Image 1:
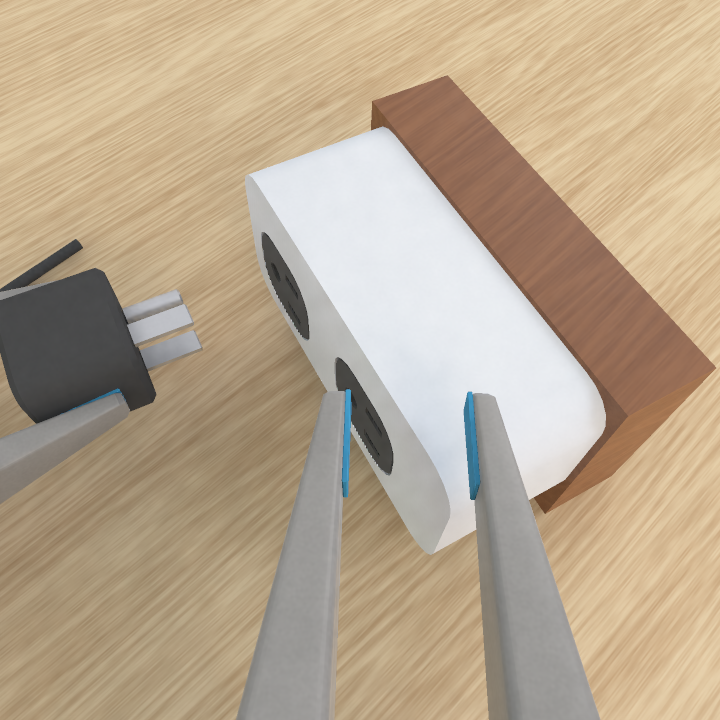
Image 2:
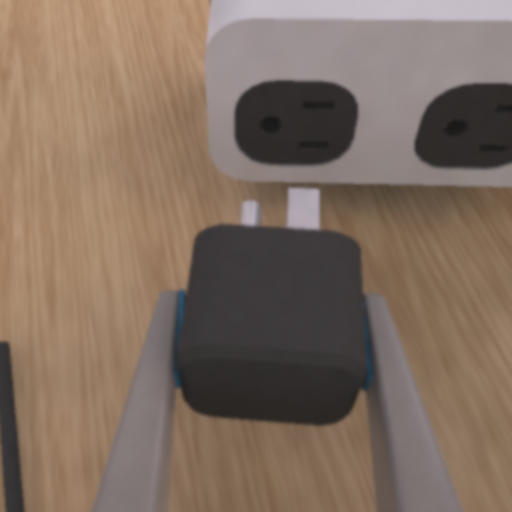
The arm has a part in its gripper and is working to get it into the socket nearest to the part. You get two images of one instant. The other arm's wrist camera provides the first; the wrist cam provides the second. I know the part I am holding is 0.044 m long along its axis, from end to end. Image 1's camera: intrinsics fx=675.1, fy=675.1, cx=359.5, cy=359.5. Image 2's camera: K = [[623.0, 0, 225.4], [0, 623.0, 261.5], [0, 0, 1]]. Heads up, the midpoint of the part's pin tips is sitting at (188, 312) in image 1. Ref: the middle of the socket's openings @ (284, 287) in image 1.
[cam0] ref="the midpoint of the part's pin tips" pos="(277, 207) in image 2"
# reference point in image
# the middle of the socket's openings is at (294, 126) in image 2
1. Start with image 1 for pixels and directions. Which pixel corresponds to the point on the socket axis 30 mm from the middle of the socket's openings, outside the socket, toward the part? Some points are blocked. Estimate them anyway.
(182, 329)
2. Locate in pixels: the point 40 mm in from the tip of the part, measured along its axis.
(38, 368)
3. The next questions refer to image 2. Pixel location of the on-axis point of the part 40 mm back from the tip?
(269, 373)
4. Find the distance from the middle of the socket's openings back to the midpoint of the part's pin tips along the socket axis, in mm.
26.7 mm
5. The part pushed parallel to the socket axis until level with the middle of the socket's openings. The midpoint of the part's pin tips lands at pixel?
(277, 125)
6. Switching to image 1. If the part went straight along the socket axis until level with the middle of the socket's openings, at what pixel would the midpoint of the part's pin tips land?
(278, 276)
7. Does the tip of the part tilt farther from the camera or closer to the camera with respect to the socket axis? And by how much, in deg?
closer, 1 deg
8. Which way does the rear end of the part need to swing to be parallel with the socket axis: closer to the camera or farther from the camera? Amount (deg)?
closer, 1 deg
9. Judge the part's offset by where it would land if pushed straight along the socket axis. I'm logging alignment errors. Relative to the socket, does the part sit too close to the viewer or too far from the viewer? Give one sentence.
It sits too far from the viewer.
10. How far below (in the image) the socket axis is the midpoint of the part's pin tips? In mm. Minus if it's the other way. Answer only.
-3.5
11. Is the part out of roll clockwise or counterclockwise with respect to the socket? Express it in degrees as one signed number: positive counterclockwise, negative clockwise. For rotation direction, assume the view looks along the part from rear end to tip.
-1
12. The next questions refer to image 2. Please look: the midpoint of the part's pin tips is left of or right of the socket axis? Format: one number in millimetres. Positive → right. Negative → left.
-4.2
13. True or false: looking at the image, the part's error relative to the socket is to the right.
False
